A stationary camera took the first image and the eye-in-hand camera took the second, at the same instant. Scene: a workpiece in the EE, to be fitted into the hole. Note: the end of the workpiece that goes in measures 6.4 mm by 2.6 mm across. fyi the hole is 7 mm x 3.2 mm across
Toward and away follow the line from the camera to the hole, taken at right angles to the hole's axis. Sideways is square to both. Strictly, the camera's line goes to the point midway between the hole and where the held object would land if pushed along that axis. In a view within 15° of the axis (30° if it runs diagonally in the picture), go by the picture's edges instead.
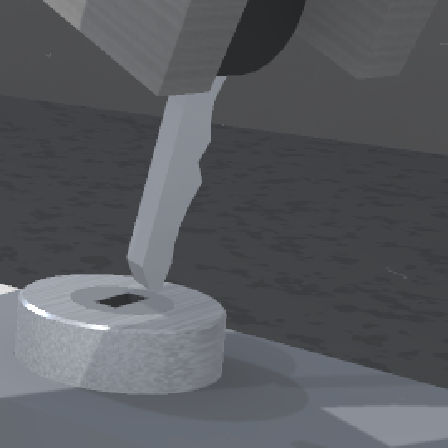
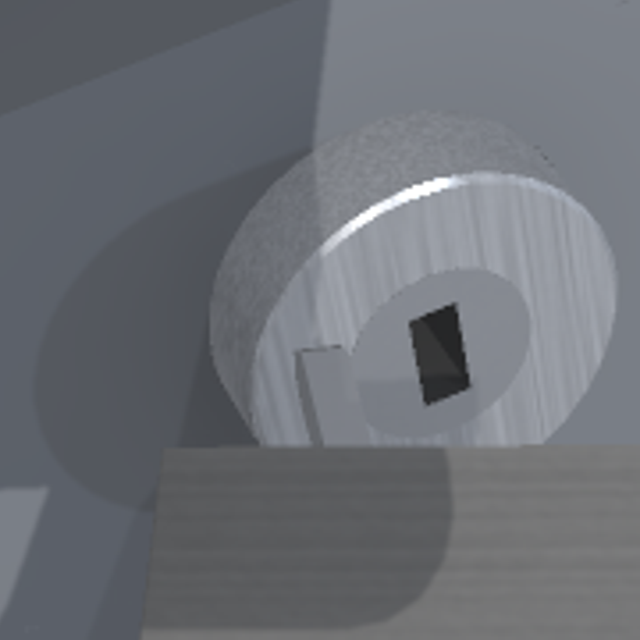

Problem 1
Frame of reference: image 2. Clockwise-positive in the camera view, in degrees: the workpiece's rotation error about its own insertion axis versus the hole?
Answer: 9°
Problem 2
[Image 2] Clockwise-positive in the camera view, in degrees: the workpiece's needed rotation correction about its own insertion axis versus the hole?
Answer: -9°
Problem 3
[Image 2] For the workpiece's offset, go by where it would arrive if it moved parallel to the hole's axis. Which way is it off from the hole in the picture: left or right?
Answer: Left
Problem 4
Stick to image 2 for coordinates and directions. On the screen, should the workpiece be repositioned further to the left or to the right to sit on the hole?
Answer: It should be repositioned further to the right.
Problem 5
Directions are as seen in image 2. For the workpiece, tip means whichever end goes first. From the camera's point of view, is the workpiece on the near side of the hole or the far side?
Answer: The near side.
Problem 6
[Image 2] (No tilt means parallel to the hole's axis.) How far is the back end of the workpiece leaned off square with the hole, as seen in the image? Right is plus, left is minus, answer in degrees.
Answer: -12°
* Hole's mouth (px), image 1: x=122, y=300
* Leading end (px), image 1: x=147, y=284
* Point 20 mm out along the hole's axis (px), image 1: x=133, y=135
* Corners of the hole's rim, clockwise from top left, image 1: x=93, y=302, x=128, y=292, x=150, y=298, x=115, y=308
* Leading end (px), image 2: x=316, y=360
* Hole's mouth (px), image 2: x=440, y=355
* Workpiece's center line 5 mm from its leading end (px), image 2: x=330, y=417
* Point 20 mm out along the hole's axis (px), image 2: x=580, y=556
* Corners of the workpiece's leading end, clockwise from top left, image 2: x=294, y=350, x=338, y=345, x=338, y=371, x=295, y=376
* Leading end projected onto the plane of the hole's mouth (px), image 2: x=283, y=309
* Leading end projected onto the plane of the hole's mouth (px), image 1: x=144, y=329
